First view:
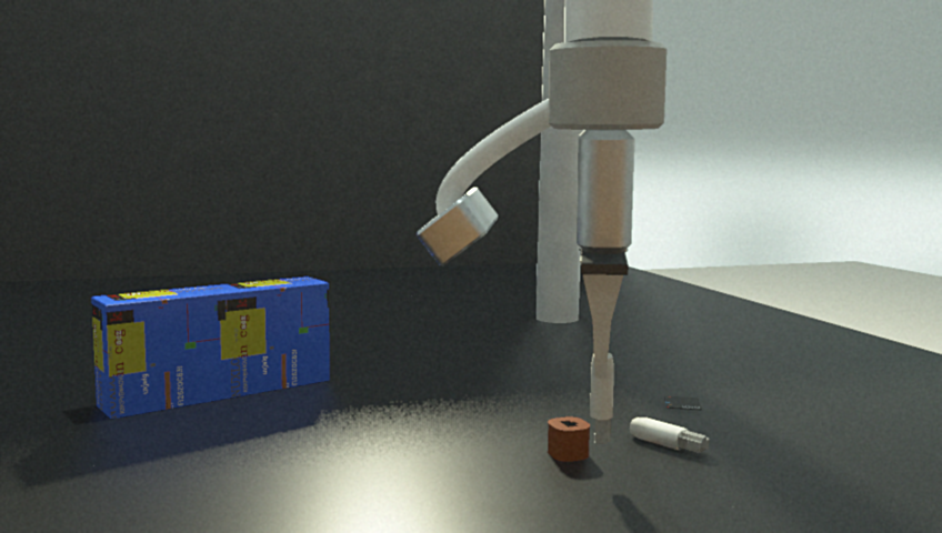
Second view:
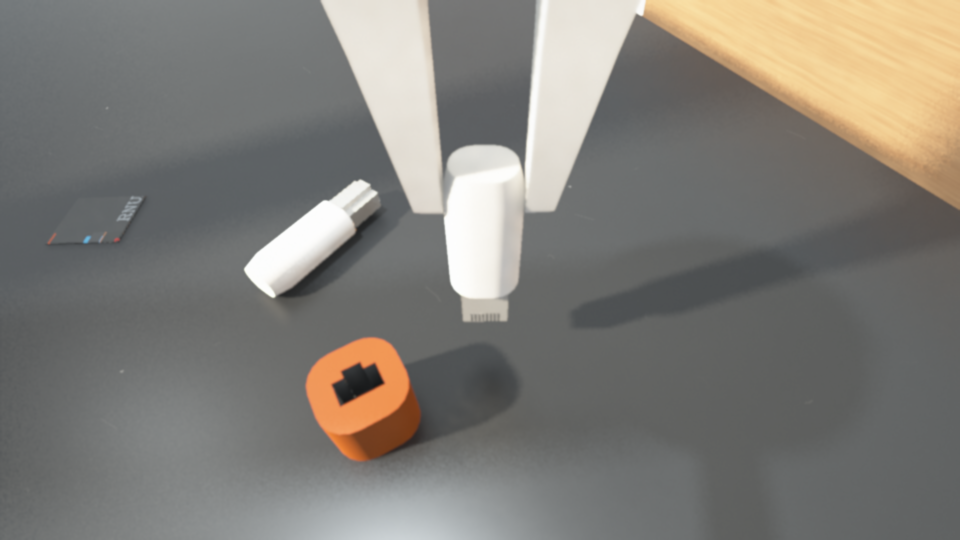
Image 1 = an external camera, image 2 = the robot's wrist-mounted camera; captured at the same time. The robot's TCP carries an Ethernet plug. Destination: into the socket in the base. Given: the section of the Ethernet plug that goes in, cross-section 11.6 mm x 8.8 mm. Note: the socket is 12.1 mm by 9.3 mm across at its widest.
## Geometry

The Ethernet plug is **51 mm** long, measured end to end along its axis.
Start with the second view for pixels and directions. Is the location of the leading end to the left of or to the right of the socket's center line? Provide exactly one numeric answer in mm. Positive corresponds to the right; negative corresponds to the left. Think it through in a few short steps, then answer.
Leading end at [485, 311], socket at [358, 384]
Gap along the axis ≈ 1.8 mm
Pushed straight in, it lands at [485, 314]
Its miss has a component of 141.2 px to the right
Scale that way ≈ 3.87 px/mm
Offset = 141.2 / 3.87 = 36.5 mm
=> 36.5
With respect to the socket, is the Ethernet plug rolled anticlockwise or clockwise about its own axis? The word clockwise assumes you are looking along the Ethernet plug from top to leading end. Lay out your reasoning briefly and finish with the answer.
Across its leading end, its midline runs from [463, 311] to [506, 311]
Matched to the socket, that would run from [466, 320] to [503, 302]
So it's rolled about 29° clockwise
=> Clockwise
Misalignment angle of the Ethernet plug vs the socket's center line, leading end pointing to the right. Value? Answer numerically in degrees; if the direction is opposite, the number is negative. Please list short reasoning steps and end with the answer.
Leading end at [485, 311]
50 mm back along its center line: [483, 167]
If it were straight, that would be at [472, 166]
The difference has a component of 9.6 px to the right
At about 5.15 px/mm, that's 9.6 / 5.15 = 1.9 mm
Its top leans asin(1.9 / 50) = 2° that way, so its leading end points to the left
=> -2
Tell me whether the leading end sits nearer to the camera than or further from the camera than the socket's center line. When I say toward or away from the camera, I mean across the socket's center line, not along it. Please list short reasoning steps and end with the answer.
The second view: leading end at [485, 311], socket at [358, 384]
The first view: leading end at [600, 440], socket at [568, 423]
Let g be the gap along the axis, d the offset away from the second view's camera, and s the offset to the right in the second view
s ≈ 36.5 mm
In the second view it looks -0.6 mm out along the axis: 0.5 g + 0.83 d - 0.24 s = -0.6
In the first view it looks -8.5 mm out along the axis: 0.95 g + 0.09 d - 0.3 s = -8.5
Solving: g = 1.7 mm, d = 8.8 mm
=> Further
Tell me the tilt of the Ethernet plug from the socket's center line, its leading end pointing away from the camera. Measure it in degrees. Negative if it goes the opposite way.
1
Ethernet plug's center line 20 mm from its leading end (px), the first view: [601, 407]
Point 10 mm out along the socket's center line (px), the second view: [347, 365]
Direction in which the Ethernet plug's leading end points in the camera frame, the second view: [0.01, 0.61, 0.79]
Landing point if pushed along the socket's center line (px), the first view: [600, 443]
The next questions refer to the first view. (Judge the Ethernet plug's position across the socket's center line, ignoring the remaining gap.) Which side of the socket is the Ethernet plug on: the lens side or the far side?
the lens side
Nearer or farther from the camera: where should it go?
farther
